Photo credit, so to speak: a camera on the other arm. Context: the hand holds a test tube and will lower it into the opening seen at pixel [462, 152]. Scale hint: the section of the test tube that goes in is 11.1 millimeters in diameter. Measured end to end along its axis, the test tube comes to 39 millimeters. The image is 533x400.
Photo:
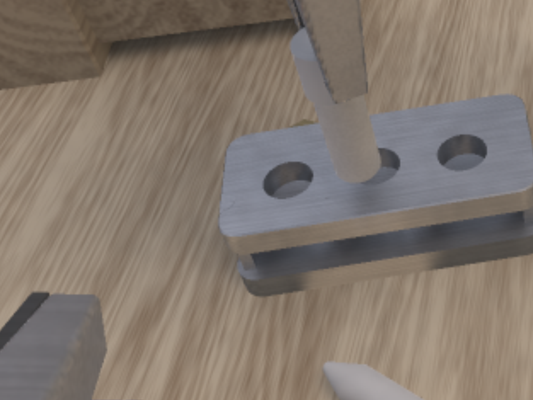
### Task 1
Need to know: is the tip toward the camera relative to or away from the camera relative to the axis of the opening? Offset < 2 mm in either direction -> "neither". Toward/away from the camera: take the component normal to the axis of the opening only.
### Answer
Toward
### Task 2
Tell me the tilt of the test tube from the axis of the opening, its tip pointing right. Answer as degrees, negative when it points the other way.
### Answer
0
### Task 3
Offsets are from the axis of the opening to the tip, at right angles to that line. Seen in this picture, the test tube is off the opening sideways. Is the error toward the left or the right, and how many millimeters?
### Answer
Toward the left, 24.9 mm
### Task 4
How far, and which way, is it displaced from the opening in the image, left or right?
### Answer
24.9 mm left
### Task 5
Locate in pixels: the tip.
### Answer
[358, 167]
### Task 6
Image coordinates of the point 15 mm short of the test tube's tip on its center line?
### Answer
[345, 121]
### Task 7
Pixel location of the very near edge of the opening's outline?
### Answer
[467, 169]
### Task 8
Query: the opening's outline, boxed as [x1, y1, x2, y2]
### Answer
[436, 134, 487, 170]
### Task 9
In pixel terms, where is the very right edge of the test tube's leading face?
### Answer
[379, 162]
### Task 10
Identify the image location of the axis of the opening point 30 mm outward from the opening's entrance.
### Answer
[444, 59]
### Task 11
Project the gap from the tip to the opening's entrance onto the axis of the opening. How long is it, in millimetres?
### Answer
6.7 mm
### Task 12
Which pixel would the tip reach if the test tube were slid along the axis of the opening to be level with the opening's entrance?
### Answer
[364, 186]
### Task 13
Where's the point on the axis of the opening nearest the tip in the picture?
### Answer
[458, 132]
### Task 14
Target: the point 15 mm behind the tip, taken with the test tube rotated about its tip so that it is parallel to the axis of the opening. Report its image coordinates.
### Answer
[345, 122]
